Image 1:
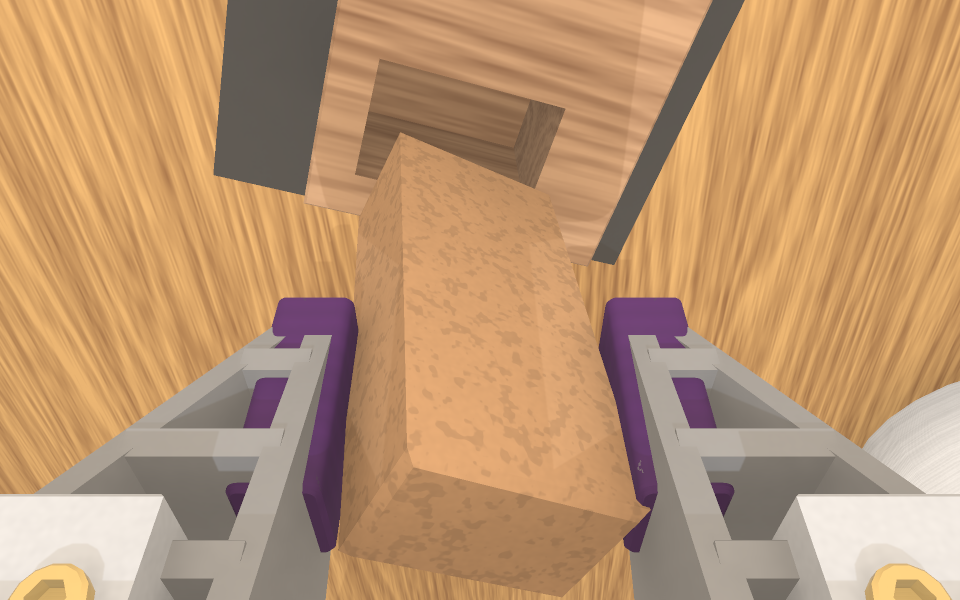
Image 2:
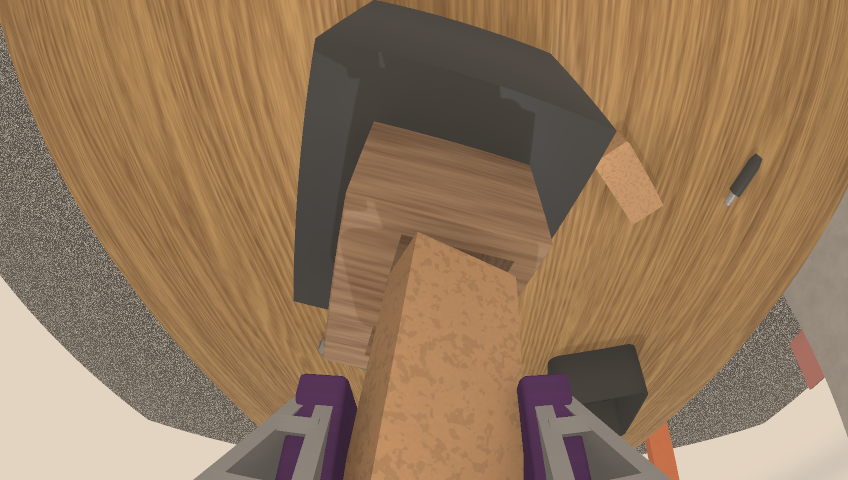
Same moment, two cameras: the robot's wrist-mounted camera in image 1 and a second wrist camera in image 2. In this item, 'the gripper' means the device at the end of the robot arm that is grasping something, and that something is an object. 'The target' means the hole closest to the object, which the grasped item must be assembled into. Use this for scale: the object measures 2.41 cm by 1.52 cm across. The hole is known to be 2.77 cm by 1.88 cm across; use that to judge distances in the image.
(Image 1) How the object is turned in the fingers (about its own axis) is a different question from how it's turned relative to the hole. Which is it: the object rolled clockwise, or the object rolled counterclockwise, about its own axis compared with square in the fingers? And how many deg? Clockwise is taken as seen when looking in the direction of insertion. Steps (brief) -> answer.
Across its leading end, its midline runs from (385, 175) to (517, 228)
Square in the fingers, that would run from (379, 206) to (527, 199)
So it's rolled about 28° clockwise
Answer: Clockwise, 28°
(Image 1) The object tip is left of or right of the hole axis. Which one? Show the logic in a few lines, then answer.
Leading end at (453, 202), hole at (457, 142)
Gap along the axis ≈ 5.9 mm
Pushed straight in, it lands at (453, 183)
Its miss has a component of 5.8 px left
Scale that way ≈ 6.52 px/mm
Offset = 5.8 / 6.52 = 0.9 mm
Answer: Left
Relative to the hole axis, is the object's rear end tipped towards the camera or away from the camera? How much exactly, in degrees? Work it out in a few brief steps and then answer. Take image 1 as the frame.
If it were straight, the object would be seen about 31° from end-on
It's seen about 32° from end-on
Its rear end leans 32 - 31 = 1° away from the camera, so its leading end points towards the camera
Answer: Away, 1°
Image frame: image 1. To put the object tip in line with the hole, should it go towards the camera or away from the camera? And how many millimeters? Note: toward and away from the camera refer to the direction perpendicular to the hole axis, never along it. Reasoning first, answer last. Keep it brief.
Image 1: leading end at (453, 202), hole at (457, 142)
Image 2: leading end at (451, 272), hole at (447, 274)
Let g be the gap along the axis, d the offset away from image 1's camera, and s the offset to the right in image 1
s ≈ -0.9 mm
In image 1 it looks 8.8 mm out along the axis: 0.44 g + 0.9 d + 0.01 s = 8.8
In image 2 it looks -0.4 mm out along the axis: 0.73 g - 0.68 d = -0.4
Solving: g = 5.9 mm, d = 6.9 mm
Answer: Towards, 6.9 mm
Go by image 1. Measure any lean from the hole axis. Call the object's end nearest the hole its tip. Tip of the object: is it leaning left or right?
Left.
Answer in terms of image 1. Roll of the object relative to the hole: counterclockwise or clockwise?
Clockwise
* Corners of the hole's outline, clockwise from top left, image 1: (379, 58), (565, 108), (524, 214), (354, 174)
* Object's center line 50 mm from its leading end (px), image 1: (487, 471)
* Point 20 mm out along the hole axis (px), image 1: (460, 212)
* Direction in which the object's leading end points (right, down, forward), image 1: [-0.09, -0.63, 0.77]
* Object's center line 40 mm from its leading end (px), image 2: (434, 449)
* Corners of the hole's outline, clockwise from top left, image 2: (401, 234), (514, 261), (485, 307), (385, 286)
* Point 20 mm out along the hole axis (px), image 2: (445, 343)
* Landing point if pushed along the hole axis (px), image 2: (451, 254)
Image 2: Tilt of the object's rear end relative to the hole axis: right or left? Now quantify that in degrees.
Left, 3°
